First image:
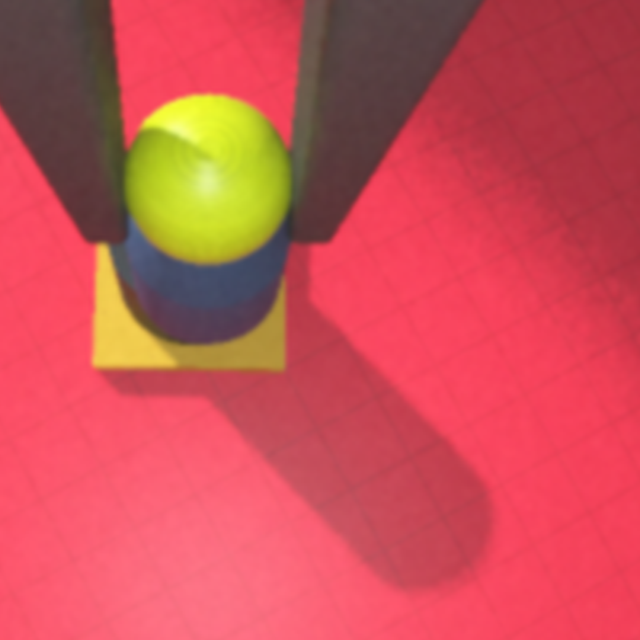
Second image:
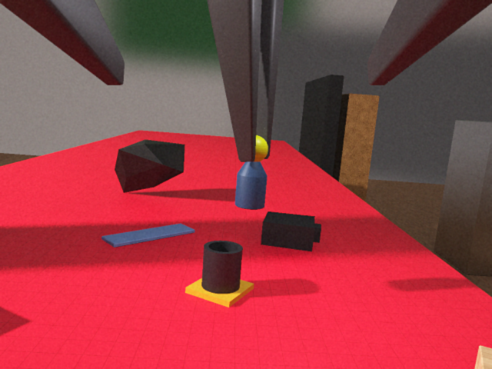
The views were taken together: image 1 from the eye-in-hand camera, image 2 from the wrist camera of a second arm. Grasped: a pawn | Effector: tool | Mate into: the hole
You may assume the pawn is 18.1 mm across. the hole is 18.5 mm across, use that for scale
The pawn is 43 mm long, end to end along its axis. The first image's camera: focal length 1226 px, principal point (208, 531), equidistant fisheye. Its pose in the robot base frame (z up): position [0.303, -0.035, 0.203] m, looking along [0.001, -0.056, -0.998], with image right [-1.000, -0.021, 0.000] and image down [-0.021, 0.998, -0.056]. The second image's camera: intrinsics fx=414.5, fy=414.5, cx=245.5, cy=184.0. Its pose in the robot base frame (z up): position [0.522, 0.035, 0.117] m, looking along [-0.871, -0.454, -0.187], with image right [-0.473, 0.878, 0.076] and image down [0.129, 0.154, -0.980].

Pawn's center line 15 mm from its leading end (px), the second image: (251, 181)
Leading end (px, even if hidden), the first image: (208, 274)
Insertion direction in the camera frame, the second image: [-0.08, 0.98, 0.19]
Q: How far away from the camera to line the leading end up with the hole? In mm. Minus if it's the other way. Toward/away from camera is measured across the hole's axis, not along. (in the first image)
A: 14.7
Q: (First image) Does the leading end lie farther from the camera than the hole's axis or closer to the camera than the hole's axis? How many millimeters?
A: 14.7 mm closer
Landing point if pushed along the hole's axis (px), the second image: (246, 250)
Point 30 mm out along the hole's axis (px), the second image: (226, 200)
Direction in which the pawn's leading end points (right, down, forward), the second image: [-0.08, 0.98, 0.19]
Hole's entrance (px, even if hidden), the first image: (188, 229)
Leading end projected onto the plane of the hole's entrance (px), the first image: (208, 325)
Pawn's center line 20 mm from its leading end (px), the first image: (208, 225)
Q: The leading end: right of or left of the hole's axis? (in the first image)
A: Right
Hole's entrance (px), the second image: (223, 246)
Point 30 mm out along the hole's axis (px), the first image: (184, 158)
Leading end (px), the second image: (249, 206)
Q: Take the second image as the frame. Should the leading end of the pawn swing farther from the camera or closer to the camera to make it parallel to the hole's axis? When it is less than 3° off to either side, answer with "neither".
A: neither
